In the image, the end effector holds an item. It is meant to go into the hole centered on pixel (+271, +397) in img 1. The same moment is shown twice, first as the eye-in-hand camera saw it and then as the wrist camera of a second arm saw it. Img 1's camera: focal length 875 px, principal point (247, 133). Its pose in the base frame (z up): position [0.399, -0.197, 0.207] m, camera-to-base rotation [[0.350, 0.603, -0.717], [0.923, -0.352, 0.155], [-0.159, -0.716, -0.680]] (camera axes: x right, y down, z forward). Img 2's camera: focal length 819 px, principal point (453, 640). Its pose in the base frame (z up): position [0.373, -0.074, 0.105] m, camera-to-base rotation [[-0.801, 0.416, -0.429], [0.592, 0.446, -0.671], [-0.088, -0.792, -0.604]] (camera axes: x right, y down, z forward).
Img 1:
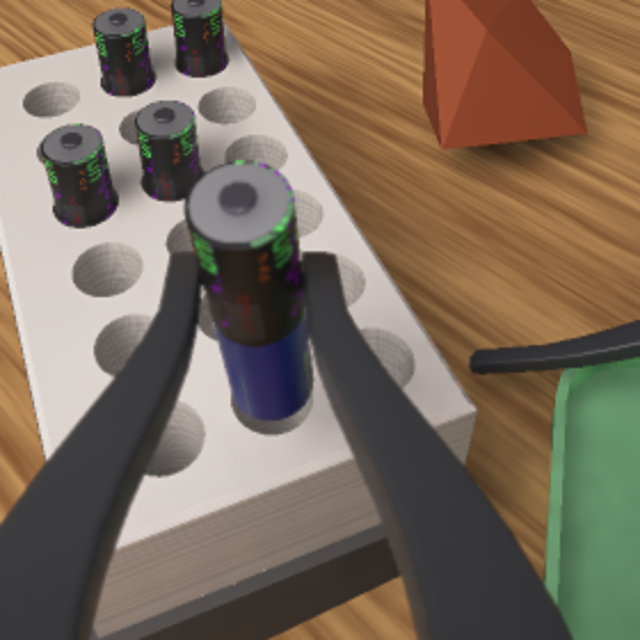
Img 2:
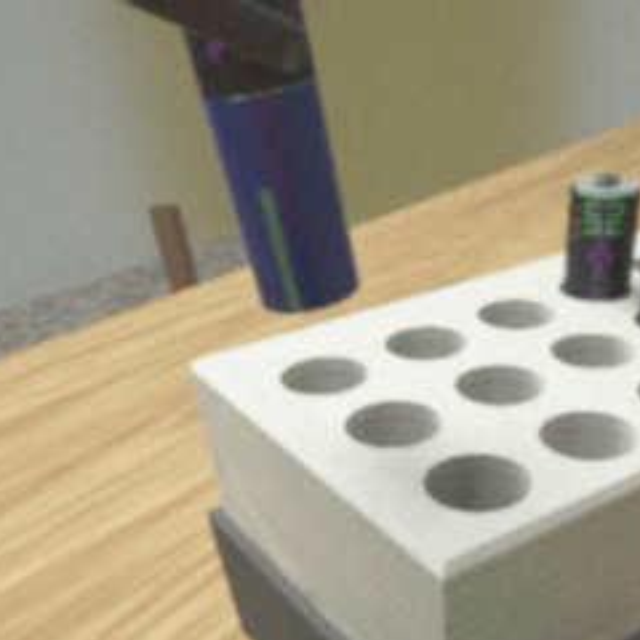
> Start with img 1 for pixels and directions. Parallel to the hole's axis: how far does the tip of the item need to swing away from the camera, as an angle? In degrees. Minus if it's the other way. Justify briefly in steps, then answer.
Tip at (271, 381)
50 mm back along its center line: (238, 201)
If it were straight, that would be at (262, 167)
The difference has a component of 30.6 px nearer to the camera
At about 5.37 px/mm, that's 30.6 / 5.37 = 5.7 mm
Its rear end leans asin(5.7 / 50) = 7° that way, so its tip points further from the camera
So: -7

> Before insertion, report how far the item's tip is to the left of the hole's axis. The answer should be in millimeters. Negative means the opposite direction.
-0.1

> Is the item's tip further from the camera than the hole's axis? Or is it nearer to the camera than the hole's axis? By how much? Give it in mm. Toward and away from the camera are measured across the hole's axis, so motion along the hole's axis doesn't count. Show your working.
Img 1: tip at (271, 381), hole at (271, 397)
Img 2: tip at (312, 296), hole at (393, 423)
Let g be the gap along the axis, d the offset away from img 1's camera, and s the offset to the right in img 1
s ≈ 0.1 mm
In img 1 it looks 2.6 mm out along the axis: 0.53 g + 0.85 d = 2.6
In img 2 it looks 17.9 mm out along the axis: 0.88 g + 0.1 d - 0.46 s = 17.9
Solving: g = 21.6 mm, d = -10.4 mm
So: 10.4 mm nearer

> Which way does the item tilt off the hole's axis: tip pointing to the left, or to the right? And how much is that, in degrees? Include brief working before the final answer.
Tip at (271, 381)
50 mm back along its center line: (238, 201)
If it were straight, that would be at (262, 167)
The difference has a component of 24.8 px to the left
At about 7.68 px/mm, that's 24.8 / 7.68 = 3.2 mm
Its rear end leans asin(3.2 / 50) = 4° that way, so its tip points to the right
So: 4 degrees right
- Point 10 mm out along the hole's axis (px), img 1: (270, 367)
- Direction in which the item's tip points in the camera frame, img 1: [0.11, 0.67, 0.73]
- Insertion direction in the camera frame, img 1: [0.04, 0.75, 0.66]
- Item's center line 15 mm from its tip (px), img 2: (282, 178)
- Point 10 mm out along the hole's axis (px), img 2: (389, 363)
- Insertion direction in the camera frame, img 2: [0.01, 0.73, 0.68]
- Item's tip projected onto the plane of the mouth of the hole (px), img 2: (329, 433)
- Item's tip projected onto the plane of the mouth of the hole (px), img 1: (274, 447)

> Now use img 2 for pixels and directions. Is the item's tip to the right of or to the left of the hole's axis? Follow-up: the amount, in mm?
10.3 mm left

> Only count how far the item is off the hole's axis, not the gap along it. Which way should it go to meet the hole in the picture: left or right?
Right
